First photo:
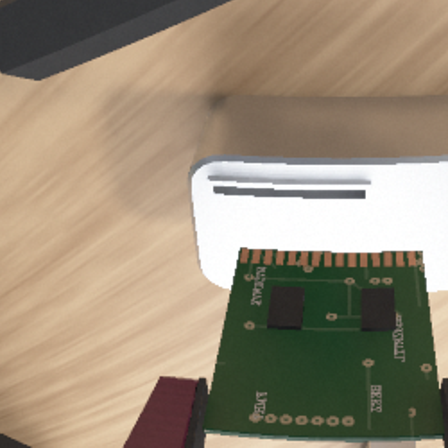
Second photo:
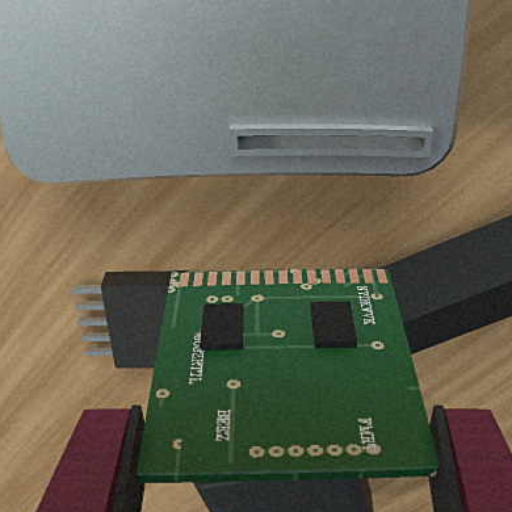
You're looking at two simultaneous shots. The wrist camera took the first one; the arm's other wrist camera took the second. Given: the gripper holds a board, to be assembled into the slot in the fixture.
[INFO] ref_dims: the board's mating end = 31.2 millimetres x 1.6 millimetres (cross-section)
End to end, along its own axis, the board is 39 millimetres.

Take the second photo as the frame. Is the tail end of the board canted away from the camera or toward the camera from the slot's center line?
Toward
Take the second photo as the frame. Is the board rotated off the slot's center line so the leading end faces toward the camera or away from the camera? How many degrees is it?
Away, 2°
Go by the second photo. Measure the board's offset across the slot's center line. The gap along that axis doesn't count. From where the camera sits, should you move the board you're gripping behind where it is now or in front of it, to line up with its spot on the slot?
In front
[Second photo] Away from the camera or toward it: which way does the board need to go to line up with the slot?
toward
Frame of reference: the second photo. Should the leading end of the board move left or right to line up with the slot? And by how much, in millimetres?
Right, 9.8 mm
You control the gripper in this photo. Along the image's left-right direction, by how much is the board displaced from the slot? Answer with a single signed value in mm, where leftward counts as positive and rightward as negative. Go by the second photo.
+9.8 mm
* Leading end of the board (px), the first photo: (330, 253)
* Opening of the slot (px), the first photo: (288, 193)
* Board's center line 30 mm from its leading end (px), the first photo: (325, 391)
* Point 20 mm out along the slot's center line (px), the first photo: (282, 255)
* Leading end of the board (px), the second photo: (280, 273)
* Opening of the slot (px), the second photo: (331, 142)
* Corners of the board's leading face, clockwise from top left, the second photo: (171, 271), (387, 267), (386, 277), (172, 281)
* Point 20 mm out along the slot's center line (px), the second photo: (341, 196)
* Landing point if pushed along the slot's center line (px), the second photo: (278, 185)
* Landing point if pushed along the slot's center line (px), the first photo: (332, 164)
